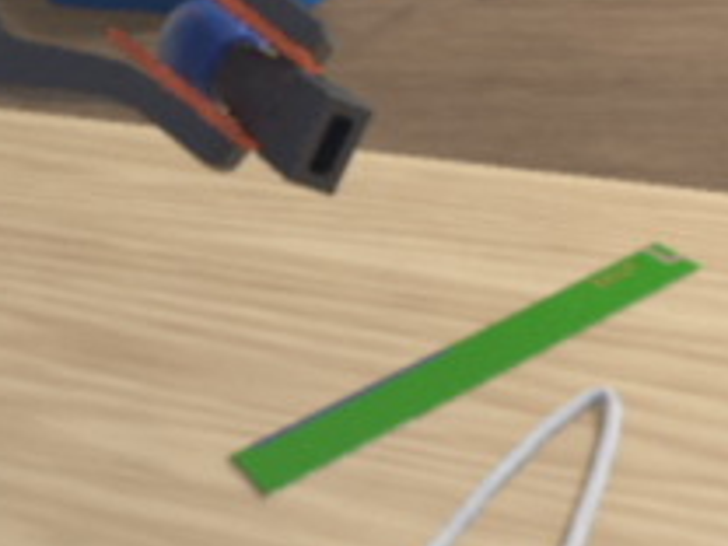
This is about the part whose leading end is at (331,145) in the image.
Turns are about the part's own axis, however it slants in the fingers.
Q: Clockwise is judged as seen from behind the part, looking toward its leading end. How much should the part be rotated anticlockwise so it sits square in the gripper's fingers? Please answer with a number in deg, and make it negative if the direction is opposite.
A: 16
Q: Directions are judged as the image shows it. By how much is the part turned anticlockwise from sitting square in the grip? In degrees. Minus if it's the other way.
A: 16
